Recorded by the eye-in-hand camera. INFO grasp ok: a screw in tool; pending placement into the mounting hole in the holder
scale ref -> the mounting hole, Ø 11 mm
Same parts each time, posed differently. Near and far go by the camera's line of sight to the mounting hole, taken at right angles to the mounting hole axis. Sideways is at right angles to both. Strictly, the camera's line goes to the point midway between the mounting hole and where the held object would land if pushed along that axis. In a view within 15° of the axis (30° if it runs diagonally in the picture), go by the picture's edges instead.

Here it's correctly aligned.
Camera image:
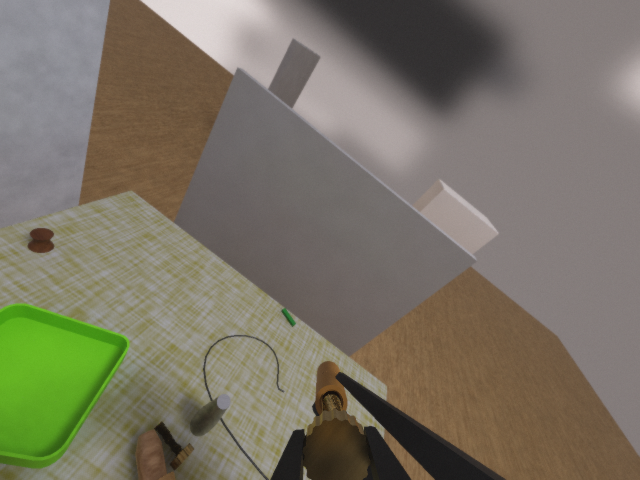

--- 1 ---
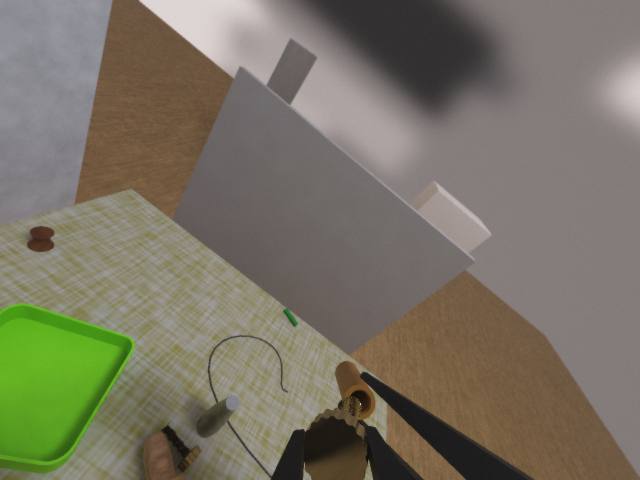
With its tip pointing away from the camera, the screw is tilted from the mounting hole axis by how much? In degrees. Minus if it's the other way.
7
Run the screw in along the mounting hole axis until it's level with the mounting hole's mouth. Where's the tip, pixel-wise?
(351, 403)
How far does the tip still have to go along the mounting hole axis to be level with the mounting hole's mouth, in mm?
4 mm

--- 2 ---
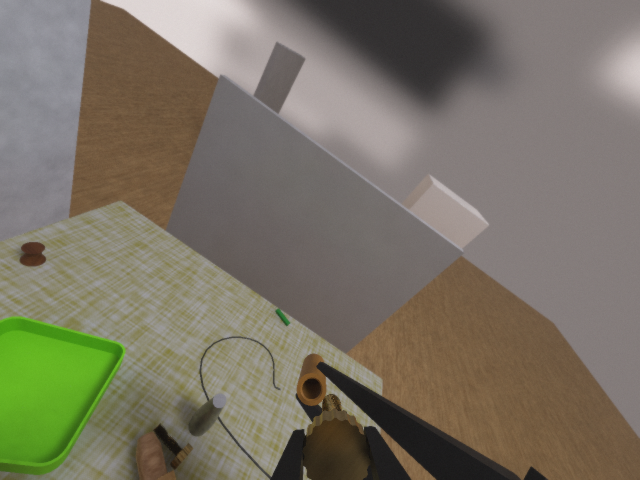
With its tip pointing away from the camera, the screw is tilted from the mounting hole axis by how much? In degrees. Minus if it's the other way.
0
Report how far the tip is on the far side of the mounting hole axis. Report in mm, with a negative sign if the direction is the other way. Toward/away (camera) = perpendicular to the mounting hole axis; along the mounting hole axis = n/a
3
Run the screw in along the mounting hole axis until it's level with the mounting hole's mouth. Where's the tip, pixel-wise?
(330, 395)
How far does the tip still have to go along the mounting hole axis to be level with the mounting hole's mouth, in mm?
13 mm

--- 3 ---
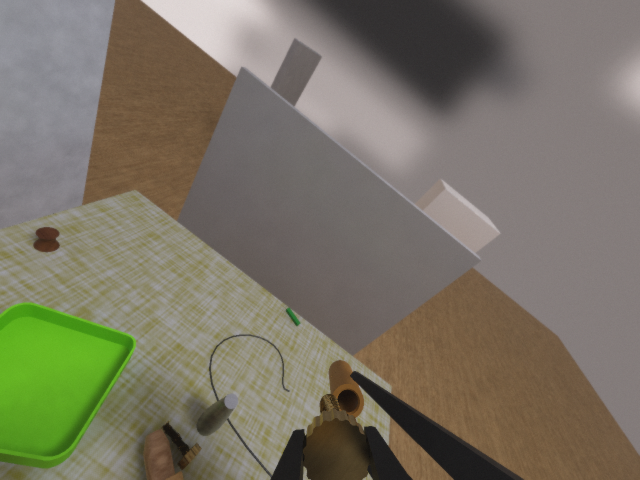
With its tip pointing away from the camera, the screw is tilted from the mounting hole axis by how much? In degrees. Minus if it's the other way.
0
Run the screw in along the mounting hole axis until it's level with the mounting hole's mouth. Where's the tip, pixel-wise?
(328, 403)
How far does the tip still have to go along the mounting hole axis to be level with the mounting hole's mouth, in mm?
1 mm

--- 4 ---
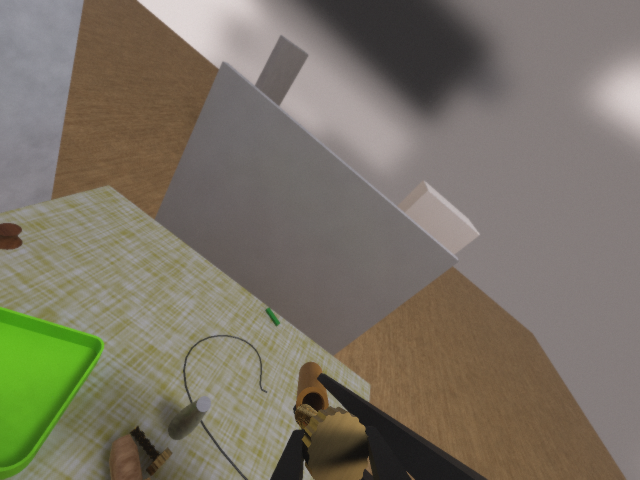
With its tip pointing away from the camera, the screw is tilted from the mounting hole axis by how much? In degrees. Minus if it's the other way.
7
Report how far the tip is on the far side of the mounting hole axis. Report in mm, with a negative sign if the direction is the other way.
4
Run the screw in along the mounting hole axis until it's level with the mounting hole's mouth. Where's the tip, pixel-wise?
(303, 413)
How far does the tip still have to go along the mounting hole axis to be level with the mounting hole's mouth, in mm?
2 mm

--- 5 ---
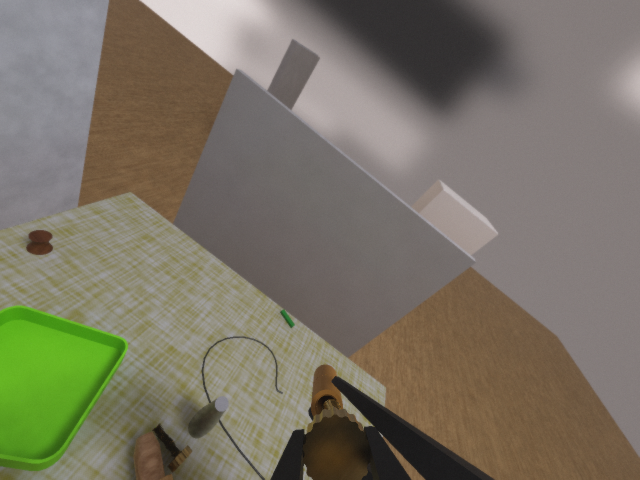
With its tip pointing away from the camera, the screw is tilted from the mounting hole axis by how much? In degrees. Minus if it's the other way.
4
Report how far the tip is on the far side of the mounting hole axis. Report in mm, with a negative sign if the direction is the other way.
0
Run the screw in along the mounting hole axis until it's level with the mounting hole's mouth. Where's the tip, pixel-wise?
(331, 406)
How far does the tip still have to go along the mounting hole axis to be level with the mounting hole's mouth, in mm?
3 mm
